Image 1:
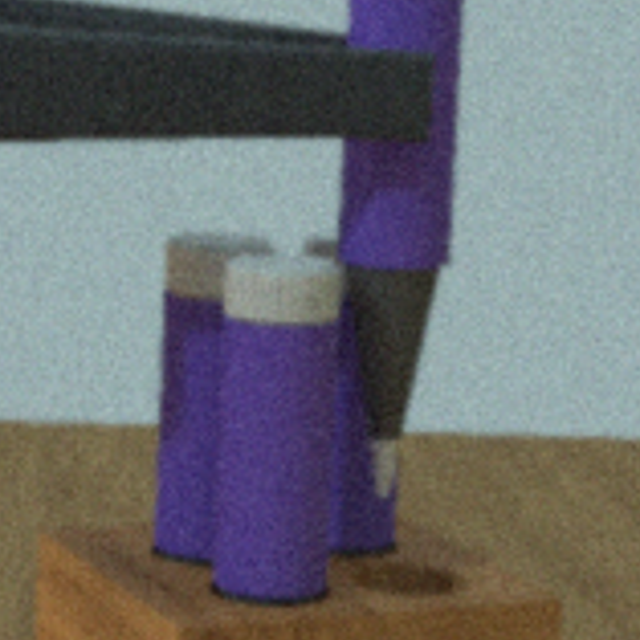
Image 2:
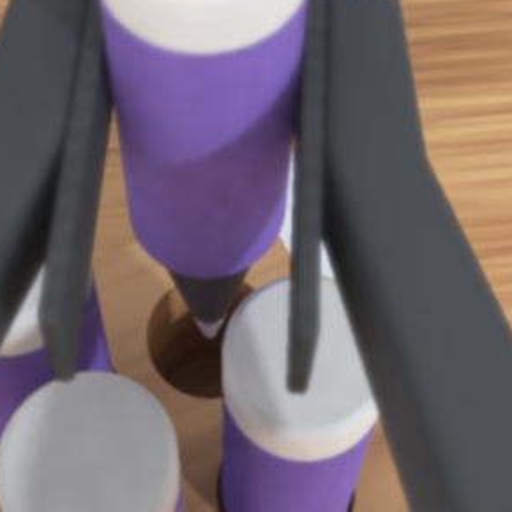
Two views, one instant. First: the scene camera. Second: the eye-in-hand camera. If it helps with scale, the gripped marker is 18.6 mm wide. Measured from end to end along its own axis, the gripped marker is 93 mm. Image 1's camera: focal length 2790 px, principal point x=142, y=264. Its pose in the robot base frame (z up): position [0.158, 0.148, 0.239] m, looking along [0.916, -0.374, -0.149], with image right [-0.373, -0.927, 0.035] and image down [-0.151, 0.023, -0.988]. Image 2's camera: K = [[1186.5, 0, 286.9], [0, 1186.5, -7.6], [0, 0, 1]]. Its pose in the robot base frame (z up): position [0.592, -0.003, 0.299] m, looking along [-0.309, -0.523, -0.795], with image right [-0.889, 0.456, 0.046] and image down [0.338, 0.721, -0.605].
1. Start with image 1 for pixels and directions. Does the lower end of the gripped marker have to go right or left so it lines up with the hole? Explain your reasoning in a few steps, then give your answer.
Bottom at x=381, y=495, hole at x=408, y=580
Gap along the axis ≈ 14.2 mm
Pushed straight in, it lands at x=377, y=578
Its miss has a component of 30.8 px left
Scale that way ≈ 5.97 px/mm
Offset = 30.8 / 5.97 = 5.2 mm
So: Right
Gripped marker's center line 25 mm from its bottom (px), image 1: x=389, y=349
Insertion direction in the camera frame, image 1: [-0.04, 0.99, 0.15]
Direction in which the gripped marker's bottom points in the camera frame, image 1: [-0.04, 0.99, 0.15]
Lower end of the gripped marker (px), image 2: x=209, y=331
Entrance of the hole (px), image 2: x=211, y=334
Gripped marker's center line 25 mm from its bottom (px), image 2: x=208, y=257
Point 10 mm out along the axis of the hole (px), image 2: x=210, y=309
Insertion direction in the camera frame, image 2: [-0.05, 0.61, 0.79]
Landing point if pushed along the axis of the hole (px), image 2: x=210, y=366
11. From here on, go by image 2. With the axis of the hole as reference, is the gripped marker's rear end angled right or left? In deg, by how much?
0°
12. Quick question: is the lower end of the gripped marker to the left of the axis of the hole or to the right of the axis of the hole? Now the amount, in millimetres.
0.2 mm left
